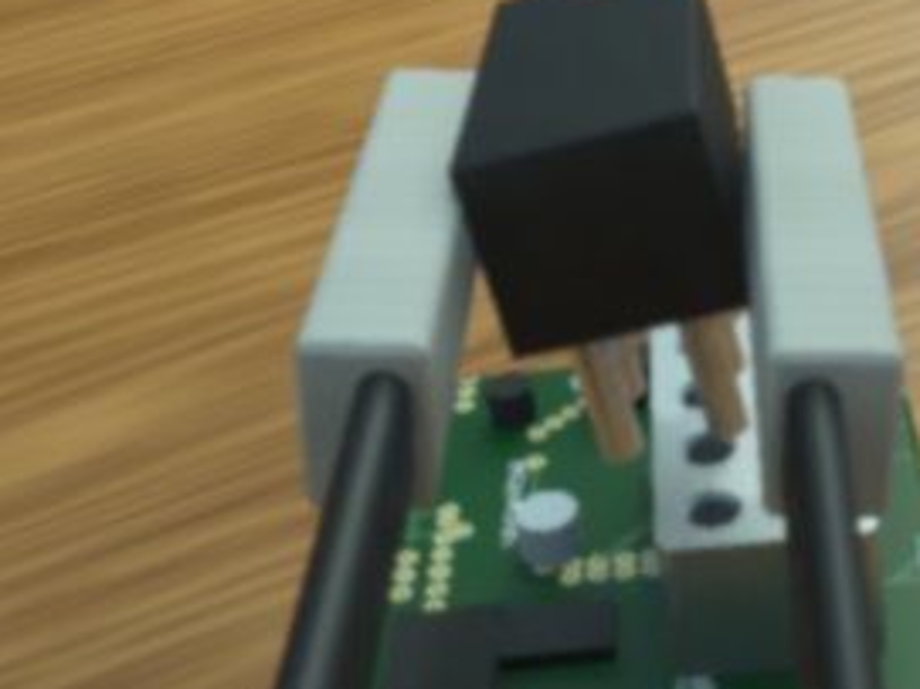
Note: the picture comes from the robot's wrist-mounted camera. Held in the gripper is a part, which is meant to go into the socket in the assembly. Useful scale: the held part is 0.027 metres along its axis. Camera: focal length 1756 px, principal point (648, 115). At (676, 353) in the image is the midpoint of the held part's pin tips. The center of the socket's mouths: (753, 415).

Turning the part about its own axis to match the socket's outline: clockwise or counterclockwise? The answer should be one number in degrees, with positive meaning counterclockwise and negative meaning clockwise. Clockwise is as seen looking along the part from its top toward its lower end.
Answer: 1
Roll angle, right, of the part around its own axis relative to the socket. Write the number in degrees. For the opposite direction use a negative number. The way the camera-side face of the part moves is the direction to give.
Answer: -1
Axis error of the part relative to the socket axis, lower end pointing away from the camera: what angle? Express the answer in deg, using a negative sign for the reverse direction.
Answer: -2
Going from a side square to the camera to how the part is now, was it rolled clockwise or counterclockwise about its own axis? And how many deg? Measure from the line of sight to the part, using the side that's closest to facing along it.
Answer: Clockwise, 9 deg
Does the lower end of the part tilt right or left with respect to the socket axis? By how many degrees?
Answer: Right, 9 deg
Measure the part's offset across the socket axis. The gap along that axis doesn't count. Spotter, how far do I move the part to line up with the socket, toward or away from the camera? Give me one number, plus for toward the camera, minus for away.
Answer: -4.5 mm
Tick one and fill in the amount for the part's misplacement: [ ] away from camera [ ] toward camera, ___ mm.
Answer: Toward camera, 4.5 mm
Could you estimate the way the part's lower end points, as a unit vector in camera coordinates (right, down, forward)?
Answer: [0.26, 0.89, 0.38]
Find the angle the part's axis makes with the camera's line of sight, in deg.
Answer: 60 deg
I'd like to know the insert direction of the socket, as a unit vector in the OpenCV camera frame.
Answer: [0.11, 0.90, 0.42]
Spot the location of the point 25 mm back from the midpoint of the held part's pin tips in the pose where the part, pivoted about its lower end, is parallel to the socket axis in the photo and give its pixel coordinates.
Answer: (640, 65)
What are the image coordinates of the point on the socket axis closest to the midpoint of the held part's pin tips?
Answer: (742, 316)
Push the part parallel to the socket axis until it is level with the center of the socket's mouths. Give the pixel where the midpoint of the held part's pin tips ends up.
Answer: (689, 454)
